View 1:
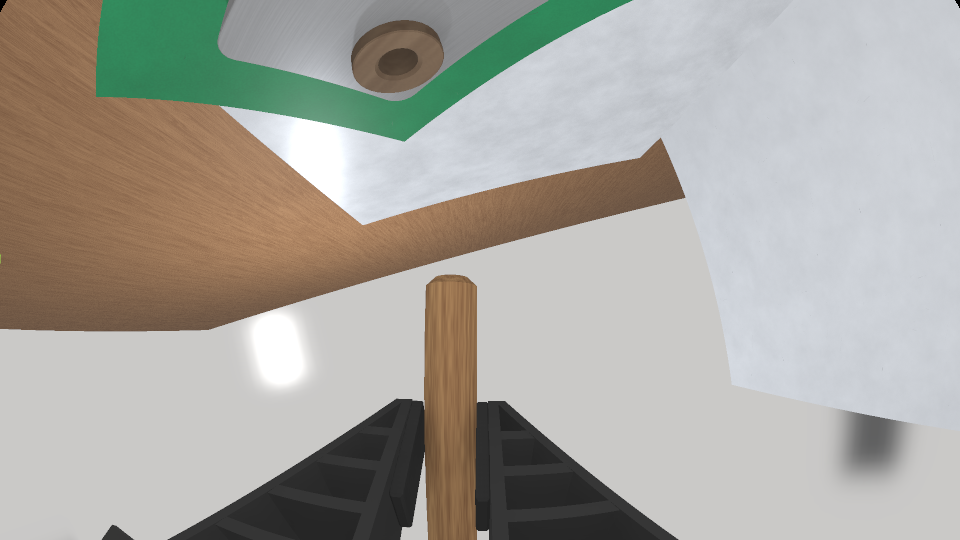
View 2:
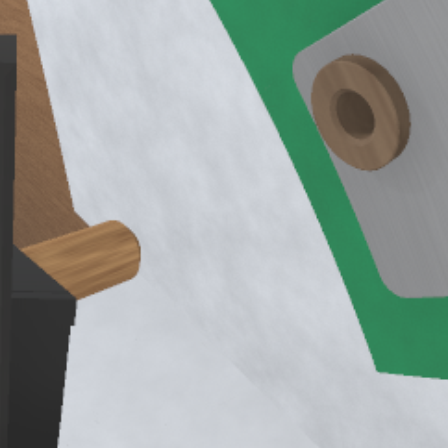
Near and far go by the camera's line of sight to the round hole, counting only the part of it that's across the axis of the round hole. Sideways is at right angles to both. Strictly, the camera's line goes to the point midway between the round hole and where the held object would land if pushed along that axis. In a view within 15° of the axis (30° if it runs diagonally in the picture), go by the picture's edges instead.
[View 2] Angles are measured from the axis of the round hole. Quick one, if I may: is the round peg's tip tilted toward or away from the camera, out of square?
Away
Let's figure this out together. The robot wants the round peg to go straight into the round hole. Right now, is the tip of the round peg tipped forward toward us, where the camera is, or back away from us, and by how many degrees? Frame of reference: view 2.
Back away from us, 16 degrees.
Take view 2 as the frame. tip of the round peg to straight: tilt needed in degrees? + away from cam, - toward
-16°
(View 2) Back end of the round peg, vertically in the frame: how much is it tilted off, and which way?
6°, up
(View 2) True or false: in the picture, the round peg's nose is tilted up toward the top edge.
False
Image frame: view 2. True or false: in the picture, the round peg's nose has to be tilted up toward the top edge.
True
